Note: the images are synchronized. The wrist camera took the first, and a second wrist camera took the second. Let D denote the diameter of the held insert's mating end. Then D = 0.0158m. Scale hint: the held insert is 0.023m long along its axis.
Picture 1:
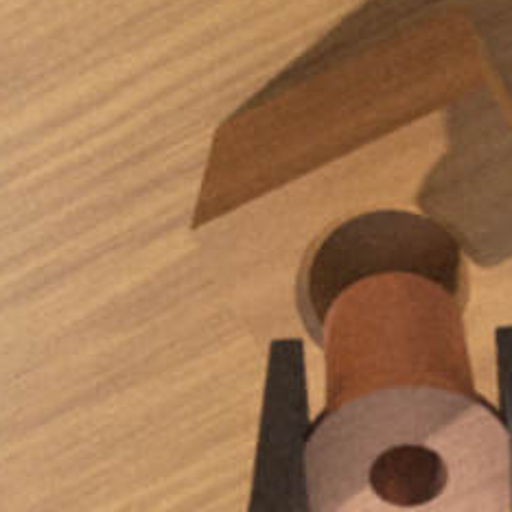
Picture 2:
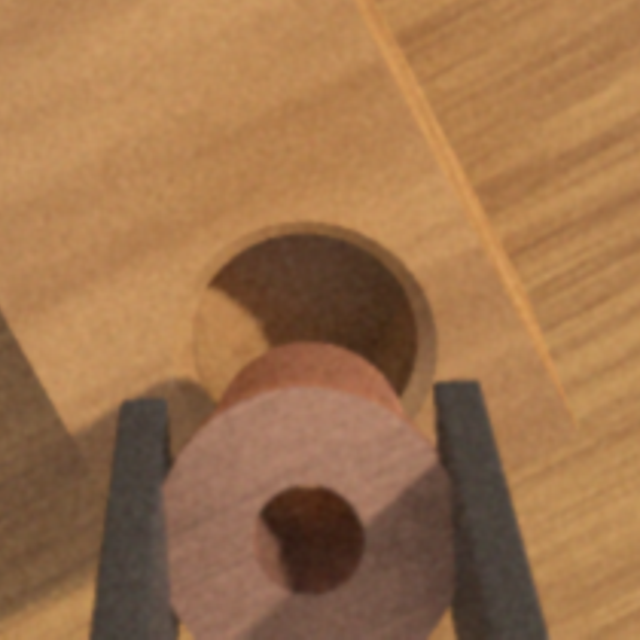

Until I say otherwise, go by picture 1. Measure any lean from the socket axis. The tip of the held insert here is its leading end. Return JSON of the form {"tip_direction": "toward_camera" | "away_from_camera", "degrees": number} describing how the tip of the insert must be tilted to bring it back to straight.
{"tip_direction": "away_from_camera", "degrees": 8}
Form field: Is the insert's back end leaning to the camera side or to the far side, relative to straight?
The back end leans 8° to the far side.
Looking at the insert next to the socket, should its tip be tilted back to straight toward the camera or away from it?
Its tip should be tilted back away from the camera.
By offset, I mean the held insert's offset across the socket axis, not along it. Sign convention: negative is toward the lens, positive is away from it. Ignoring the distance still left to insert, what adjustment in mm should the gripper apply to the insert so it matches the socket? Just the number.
2.0
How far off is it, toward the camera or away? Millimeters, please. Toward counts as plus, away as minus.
+2.0 mm
